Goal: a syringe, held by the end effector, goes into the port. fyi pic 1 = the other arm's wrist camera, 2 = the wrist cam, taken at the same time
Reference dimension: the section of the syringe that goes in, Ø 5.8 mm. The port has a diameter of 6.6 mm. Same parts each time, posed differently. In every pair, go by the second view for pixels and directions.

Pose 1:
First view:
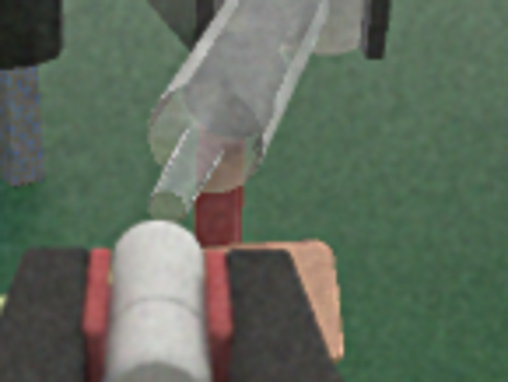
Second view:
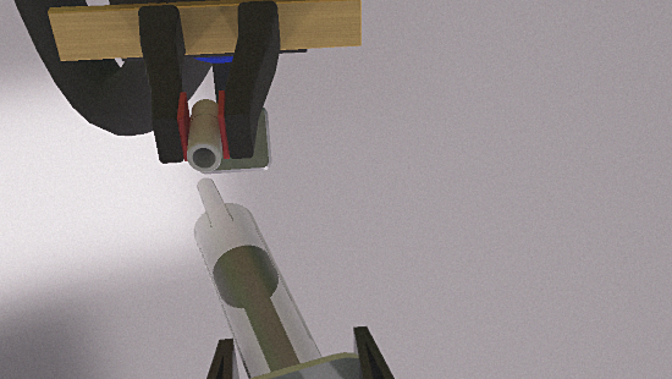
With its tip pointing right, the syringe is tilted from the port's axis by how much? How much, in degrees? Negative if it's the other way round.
-15
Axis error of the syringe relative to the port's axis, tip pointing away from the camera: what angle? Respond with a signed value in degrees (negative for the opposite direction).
-2
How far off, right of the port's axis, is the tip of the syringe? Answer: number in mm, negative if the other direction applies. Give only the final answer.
1
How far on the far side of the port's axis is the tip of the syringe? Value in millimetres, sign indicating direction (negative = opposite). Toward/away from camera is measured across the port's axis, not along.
-1
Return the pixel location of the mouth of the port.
(204, 158)

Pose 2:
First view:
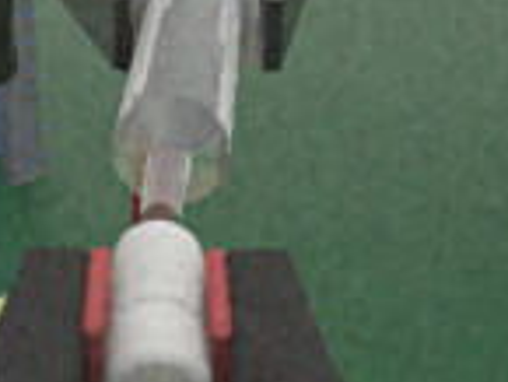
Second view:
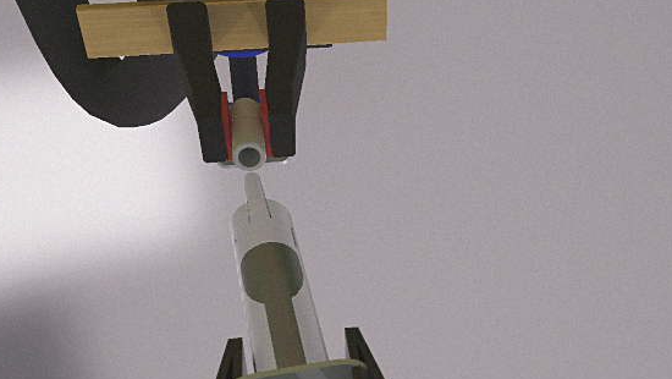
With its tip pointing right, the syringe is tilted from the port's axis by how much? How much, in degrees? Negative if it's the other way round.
-4
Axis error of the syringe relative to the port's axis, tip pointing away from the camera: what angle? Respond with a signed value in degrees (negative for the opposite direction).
-3
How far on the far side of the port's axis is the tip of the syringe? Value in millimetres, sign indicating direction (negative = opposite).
-2
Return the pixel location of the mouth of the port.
(249, 157)

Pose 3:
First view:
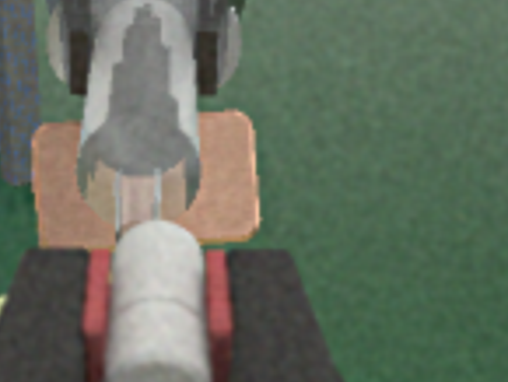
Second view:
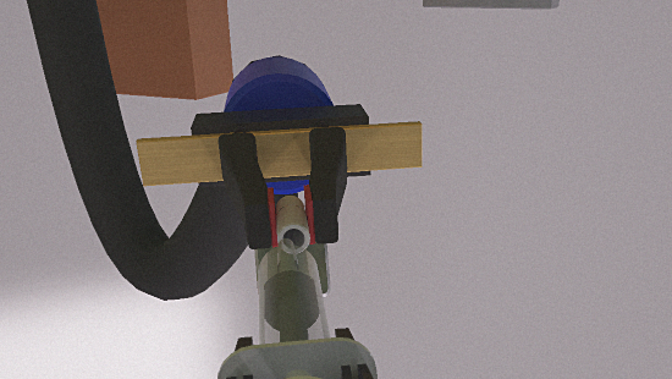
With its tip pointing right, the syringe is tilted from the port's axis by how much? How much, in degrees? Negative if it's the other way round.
0
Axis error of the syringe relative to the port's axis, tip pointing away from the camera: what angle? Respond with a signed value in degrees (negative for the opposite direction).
0
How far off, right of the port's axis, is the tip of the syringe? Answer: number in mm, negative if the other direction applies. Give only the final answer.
-2
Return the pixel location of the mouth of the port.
(293, 239)

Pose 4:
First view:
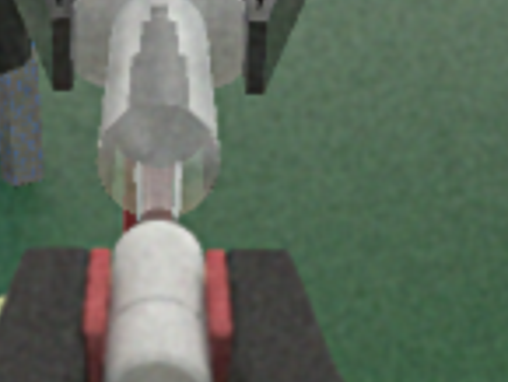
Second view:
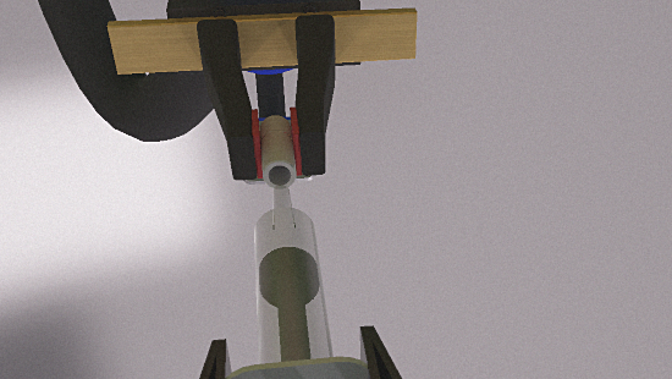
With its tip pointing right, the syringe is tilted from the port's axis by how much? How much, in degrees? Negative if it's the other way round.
0
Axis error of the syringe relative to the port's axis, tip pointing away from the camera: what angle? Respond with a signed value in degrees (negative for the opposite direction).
0
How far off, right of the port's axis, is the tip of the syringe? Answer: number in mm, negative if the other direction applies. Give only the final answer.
0
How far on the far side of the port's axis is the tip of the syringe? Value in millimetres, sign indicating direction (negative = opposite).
0
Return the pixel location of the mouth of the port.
(279, 175)
